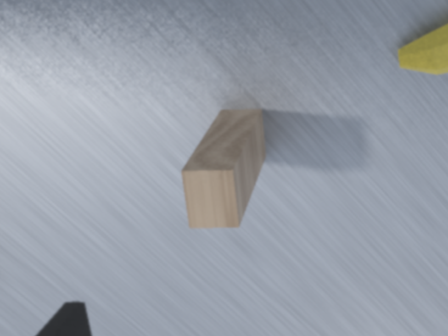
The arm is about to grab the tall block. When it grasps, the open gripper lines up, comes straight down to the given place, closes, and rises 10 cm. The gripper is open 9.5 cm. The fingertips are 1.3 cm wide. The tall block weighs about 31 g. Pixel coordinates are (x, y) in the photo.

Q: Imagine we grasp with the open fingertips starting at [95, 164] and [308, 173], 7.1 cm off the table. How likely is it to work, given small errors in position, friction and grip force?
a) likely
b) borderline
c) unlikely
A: a
